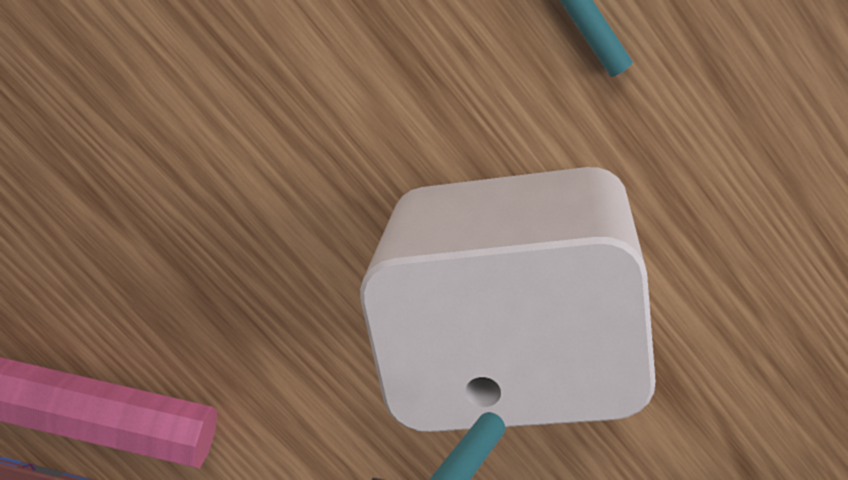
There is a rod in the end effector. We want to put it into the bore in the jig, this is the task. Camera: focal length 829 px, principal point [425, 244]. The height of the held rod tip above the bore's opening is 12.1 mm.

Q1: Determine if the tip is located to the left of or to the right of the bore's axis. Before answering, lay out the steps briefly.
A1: Tip at [491, 425], bore at [483, 392]
Gap along the axis ≈ 12.1 mm
Pushed straight in, it lands at [495, 389]
Its miss has a component of 11.4 px right
Scale that way ≈ 4.97 px/mm
Offset = 11.4 / 4.97 = 2.3 mm
Answer: Right
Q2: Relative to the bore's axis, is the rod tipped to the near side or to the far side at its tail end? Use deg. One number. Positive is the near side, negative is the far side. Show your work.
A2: Tip at [491, 425]
10 mm back along its center line: [472, 450]
If it were straight, that would be at [488, 459]
The difference has a component of 4.6 px to the near side
At about 4.53 px/mm, that's 4.6 / 4.53 = 1.0 mm
Its tail end leans asin(1.0 / 10) = 6° that way, so its tip points to the far side
Answer: 6
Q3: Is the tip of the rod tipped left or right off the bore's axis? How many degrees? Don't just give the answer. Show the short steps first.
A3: Tip at [491, 425]
10 mm back along its center line: [472, 450]
If it were straight, that would be at [488, 459]
The difference has a component of 17.1 px left
At about 5.64 px/mm, that's 17.1 / 5.64 = 3.0 mm
Its tail end leans asin(3.0 / 10) = 17° that way, so its tip points right
Answer: Right, 17°
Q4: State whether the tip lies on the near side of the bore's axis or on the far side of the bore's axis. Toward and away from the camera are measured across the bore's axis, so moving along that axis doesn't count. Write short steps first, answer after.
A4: Tip at [491, 425], bore at [483, 392]
Gap along the axis ≈ 12.1 mm
Pushed straight in, it lands at [495, 389]
Its miss has a component of 4.5 px to the near side
Scale that way ≈ 4.14 px/mm
Offset = 4.5 / 4.14 = 1.1 mm
Answer: Near side
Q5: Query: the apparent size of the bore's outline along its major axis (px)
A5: 36 px
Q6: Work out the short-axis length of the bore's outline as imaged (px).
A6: 30 px
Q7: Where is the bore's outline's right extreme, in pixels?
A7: [501, 394]
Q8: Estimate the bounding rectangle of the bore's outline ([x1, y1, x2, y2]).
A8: [465, 376, 501, 407]
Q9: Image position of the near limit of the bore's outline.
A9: [484, 377]
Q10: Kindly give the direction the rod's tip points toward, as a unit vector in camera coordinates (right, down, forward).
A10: [0.42, -0.26, 0.87]
